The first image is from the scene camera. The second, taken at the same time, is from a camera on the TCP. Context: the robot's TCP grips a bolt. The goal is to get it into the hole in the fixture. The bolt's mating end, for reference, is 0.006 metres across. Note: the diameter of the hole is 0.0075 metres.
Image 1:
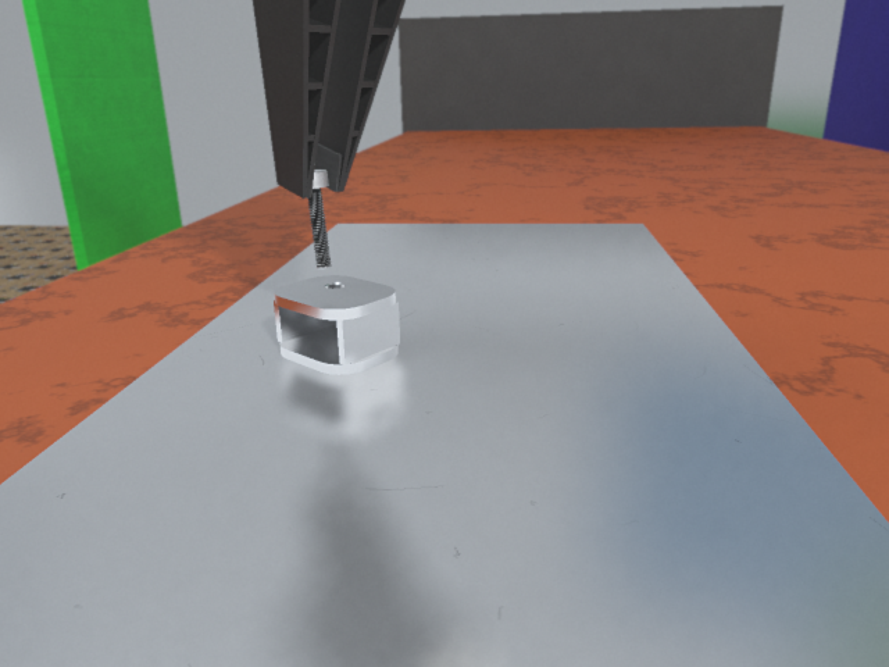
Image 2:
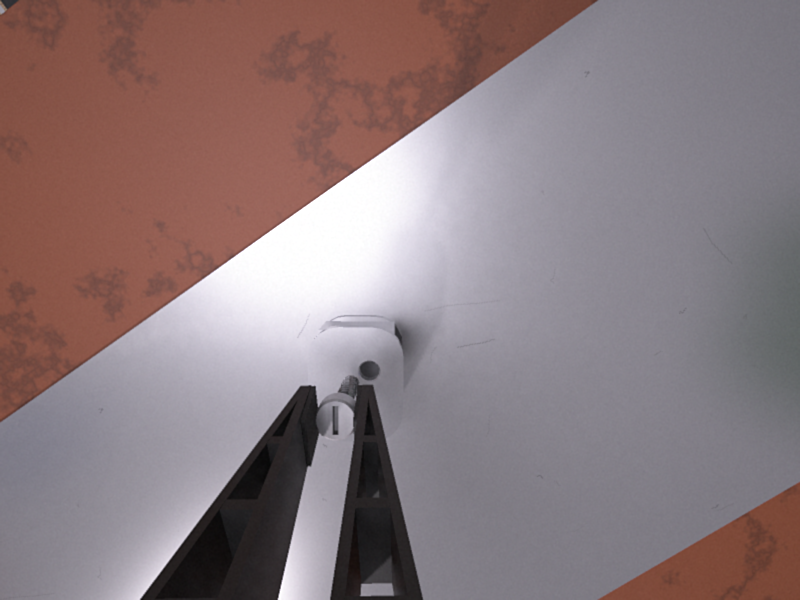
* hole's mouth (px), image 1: [334, 285]
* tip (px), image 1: [324, 267]
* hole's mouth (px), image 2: [369, 371]
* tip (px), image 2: [351, 383]
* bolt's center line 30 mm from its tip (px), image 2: [338, 412]
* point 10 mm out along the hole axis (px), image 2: [367, 380]
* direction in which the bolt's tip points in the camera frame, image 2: [0.00, -0.07, 1.00]
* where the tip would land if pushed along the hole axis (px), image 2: [353, 374]
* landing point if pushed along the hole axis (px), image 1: [325, 289]

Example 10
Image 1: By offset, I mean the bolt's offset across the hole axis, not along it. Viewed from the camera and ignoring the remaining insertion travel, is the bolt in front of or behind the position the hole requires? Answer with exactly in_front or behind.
in_front

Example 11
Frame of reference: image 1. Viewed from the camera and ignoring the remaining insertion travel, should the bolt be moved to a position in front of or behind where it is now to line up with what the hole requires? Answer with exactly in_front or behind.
behind

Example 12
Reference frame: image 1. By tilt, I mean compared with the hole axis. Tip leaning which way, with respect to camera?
Toward the camera.

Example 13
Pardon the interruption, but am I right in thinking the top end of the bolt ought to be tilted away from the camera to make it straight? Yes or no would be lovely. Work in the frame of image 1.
No

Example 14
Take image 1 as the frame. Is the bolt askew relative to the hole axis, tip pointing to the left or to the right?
right

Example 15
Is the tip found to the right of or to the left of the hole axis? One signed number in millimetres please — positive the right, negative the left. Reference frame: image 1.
-4

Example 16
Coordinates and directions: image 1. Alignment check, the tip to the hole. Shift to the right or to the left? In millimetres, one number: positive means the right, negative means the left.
4
